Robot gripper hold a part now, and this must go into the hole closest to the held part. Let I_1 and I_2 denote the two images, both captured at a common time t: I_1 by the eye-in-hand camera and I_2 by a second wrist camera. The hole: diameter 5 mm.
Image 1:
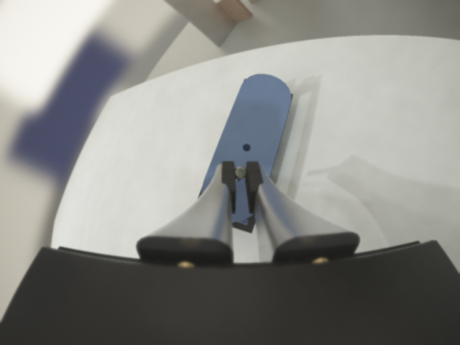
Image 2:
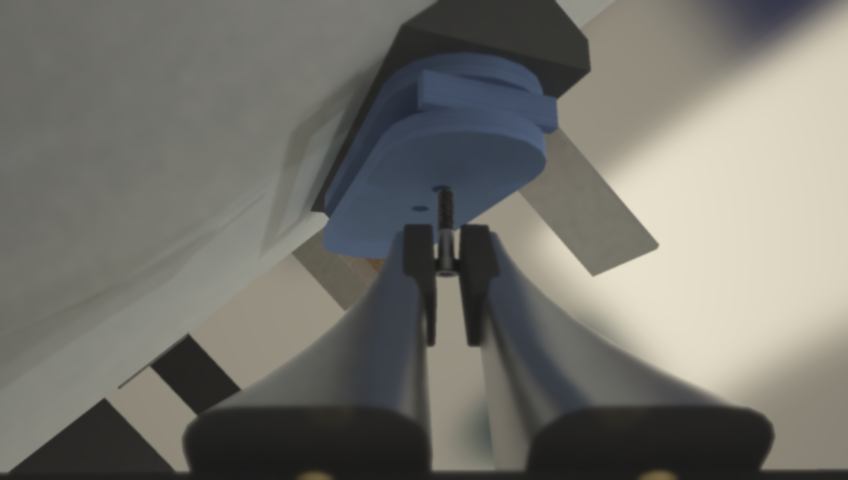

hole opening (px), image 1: (238, 170)
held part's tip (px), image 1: (237, 177)
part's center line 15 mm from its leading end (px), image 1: (239, 173)
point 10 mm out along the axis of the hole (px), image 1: (239, 166)
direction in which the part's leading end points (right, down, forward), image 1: [-0.04, 0.16, 0.99]
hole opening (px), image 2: (441, 189)
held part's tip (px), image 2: (446, 192)
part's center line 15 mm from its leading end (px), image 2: (446, 253)
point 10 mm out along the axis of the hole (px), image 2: (441, 228)
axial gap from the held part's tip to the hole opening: 0.003 m
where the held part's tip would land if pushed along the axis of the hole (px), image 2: (445, 181)
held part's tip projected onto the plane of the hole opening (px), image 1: (237, 178)

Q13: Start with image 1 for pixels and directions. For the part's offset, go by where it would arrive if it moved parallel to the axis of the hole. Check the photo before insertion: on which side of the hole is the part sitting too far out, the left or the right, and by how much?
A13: The left, 1 mm

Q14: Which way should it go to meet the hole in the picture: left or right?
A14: Right

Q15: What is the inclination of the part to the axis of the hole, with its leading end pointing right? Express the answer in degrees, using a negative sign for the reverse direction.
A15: -1

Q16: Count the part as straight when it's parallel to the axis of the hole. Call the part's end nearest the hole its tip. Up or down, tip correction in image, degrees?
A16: Down 5°

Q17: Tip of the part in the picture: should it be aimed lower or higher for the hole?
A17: lower

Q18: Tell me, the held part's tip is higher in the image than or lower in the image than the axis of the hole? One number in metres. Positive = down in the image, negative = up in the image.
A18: 0.005

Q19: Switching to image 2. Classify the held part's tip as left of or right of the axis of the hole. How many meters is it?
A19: 0.001 m right

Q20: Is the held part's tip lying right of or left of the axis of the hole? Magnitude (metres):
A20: 0.001 m right

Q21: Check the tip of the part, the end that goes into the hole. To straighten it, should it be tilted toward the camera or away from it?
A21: Toward the camera

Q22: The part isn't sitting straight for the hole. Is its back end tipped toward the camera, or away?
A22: Toward
